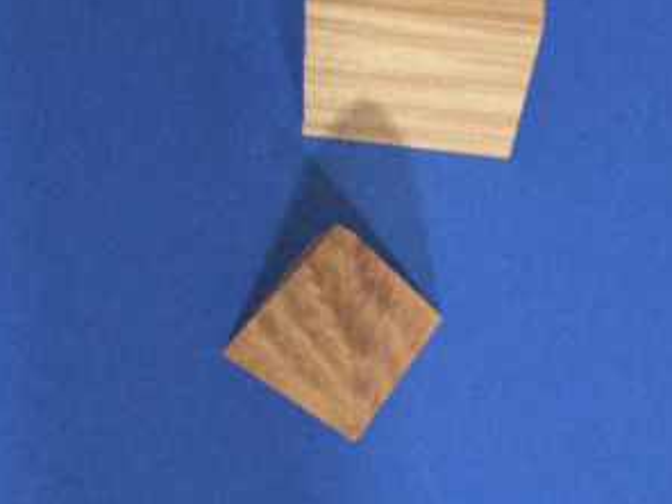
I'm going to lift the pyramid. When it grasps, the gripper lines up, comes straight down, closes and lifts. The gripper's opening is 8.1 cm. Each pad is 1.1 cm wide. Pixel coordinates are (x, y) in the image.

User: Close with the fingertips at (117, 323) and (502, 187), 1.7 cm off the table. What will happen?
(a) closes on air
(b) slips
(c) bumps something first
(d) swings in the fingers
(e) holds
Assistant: b
